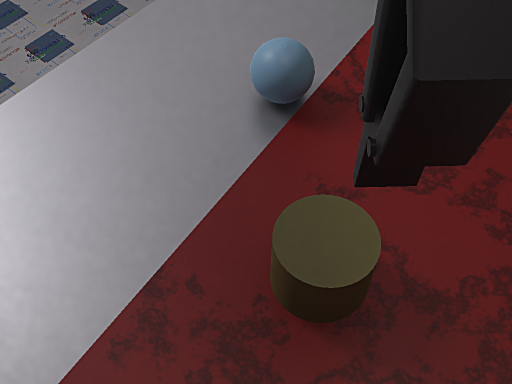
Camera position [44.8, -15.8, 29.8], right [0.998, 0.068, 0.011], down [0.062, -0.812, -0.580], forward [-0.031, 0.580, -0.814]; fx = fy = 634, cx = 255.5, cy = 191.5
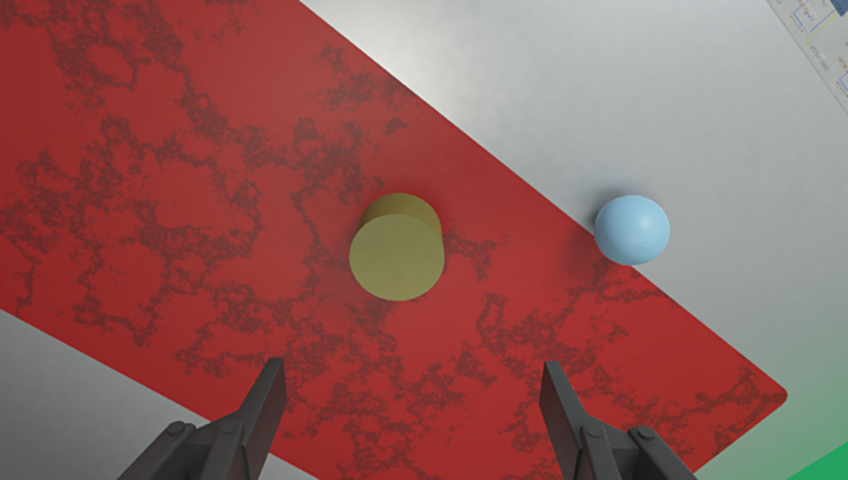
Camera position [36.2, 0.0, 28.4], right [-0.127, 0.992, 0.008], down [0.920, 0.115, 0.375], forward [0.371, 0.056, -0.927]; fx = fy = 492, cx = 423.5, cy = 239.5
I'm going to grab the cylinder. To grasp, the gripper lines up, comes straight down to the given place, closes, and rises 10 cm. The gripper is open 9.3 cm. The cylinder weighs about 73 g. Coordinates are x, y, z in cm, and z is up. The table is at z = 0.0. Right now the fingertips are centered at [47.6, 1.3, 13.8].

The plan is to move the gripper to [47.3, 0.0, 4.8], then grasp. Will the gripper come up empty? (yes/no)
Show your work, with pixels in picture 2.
Open fingertips: [304, 263] and [480, 266]
Their height above the table: 4.8 cm
Way in: clear.
Between the pads: nothing. They close 0.9 cm short of it.
Answer: yes

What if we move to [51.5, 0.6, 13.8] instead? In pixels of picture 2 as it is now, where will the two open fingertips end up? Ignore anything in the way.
[265, 458] and [503, 460]

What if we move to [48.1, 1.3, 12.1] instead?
[295, 362] and [529, 365]

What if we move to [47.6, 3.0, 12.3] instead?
[339, 360] and [576, 363]
